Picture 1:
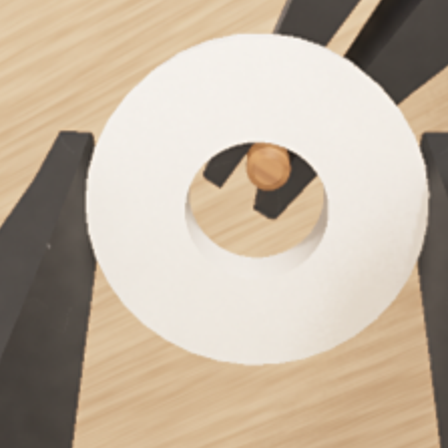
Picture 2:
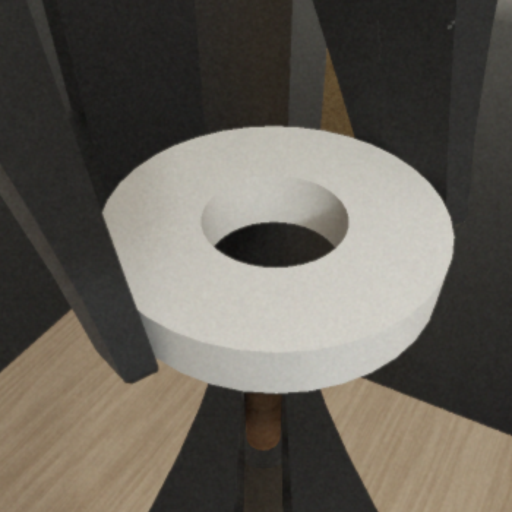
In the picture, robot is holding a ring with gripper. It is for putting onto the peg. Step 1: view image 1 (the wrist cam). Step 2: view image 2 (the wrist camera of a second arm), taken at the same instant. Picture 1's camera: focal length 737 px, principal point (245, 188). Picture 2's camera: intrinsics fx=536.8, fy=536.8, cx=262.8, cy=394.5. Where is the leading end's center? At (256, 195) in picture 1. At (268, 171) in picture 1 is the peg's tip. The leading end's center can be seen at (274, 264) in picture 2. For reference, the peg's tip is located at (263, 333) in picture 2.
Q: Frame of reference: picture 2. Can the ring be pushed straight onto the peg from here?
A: Yes. It's lined up and straight, so slide it straight on.
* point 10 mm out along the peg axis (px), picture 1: (269, 191)
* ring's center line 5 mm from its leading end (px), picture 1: (256, 207)
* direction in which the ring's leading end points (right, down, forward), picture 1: [0.01, -0.28, 0.96]
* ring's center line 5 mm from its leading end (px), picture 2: (274, 230)
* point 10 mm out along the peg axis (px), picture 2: (263, 278)
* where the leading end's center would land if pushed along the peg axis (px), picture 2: (272, 328)
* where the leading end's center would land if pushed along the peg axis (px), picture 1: (256, 171)
